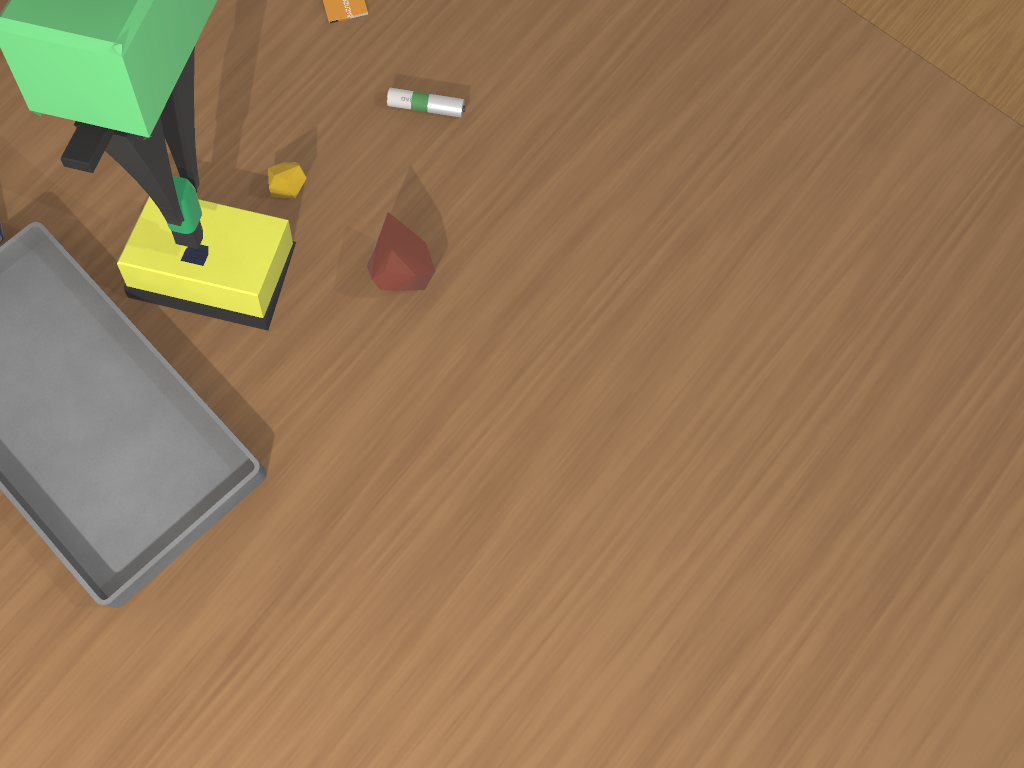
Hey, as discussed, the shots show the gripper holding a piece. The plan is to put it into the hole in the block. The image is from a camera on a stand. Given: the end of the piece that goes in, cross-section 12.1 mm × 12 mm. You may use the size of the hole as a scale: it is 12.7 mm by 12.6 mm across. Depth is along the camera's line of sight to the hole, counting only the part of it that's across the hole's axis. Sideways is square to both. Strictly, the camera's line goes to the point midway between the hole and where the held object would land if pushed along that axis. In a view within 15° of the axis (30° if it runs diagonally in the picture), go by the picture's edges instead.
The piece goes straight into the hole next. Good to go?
Yes. It's lined up and straight, so slide it straight in.

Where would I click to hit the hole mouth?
(196, 253)

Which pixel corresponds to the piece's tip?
(191, 237)

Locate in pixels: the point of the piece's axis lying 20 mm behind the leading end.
(183, 214)

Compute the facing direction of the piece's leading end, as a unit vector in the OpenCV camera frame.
[-0.06, 0.46, 0.89]

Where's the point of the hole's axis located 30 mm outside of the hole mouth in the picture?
(185, 220)

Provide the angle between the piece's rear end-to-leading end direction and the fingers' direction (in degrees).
0

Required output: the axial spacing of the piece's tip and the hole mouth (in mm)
15.0

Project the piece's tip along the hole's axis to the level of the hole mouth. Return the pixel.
(196, 253)
